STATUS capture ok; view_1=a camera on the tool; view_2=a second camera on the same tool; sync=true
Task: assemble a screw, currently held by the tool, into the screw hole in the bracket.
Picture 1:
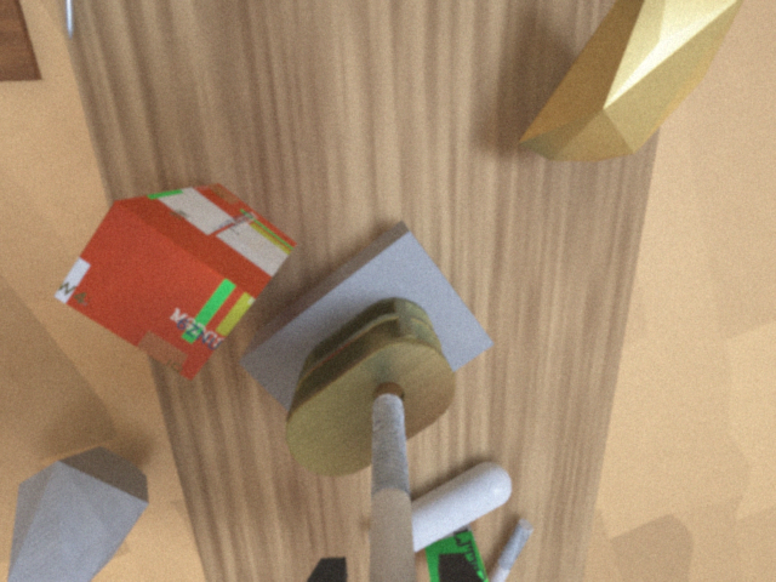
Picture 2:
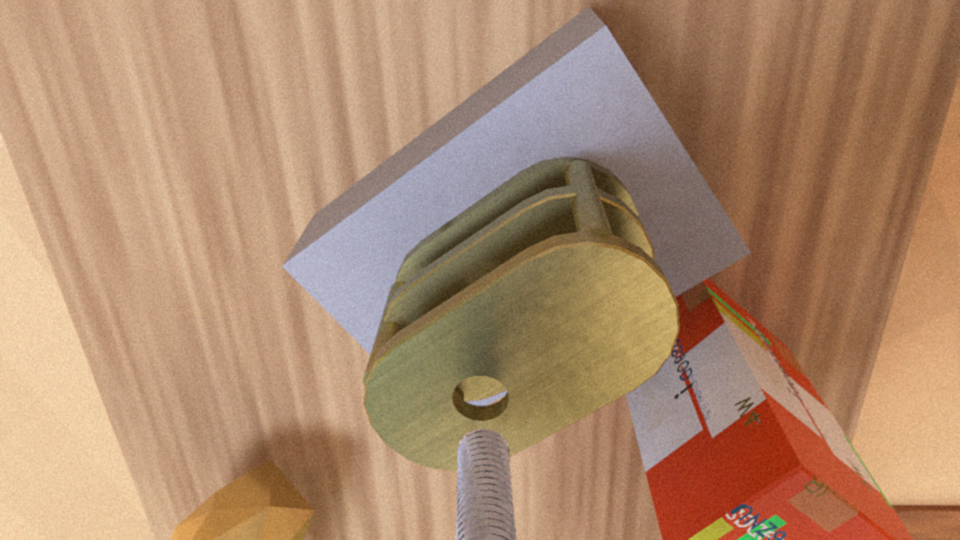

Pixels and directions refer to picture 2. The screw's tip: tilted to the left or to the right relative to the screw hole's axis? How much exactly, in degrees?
Left, 2°
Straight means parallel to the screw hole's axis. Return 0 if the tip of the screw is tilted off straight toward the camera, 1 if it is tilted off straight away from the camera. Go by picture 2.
1
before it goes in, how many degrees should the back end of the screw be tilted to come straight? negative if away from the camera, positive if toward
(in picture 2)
-5°
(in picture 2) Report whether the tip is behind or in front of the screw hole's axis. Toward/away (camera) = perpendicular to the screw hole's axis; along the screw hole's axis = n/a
Behind
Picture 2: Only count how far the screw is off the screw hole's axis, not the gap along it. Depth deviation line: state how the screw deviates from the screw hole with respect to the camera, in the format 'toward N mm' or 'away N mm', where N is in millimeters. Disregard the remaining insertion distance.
away 3 mm
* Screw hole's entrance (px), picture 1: (388, 395)
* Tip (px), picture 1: (388, 405)
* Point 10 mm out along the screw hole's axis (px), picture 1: (391, 417)
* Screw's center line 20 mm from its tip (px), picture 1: (389, 466)
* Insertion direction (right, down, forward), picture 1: [-0.06, -0.32, 0.95]
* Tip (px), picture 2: (483, 448)
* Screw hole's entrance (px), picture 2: (480, 398)
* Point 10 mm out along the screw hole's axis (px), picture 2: (478, 441)
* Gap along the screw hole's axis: 9 mm
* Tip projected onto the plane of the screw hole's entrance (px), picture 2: (484, 411)
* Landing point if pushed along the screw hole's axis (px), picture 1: (386, 387)
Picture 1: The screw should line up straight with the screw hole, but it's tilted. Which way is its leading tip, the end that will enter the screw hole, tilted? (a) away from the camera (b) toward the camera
b
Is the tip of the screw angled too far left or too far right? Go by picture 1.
Too far right
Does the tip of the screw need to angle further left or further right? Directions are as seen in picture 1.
Further left
